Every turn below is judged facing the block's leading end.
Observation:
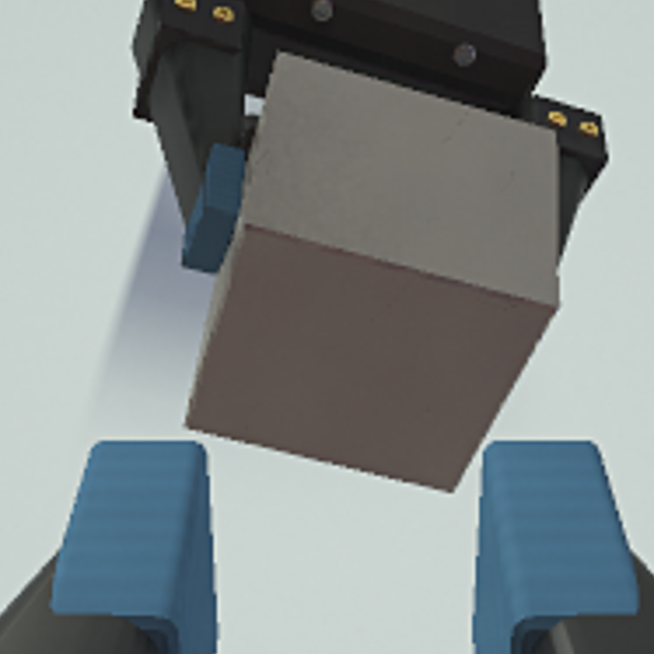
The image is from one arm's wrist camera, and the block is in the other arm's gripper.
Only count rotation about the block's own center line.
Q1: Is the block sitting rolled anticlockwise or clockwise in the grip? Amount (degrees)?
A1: 4° anticlockwise
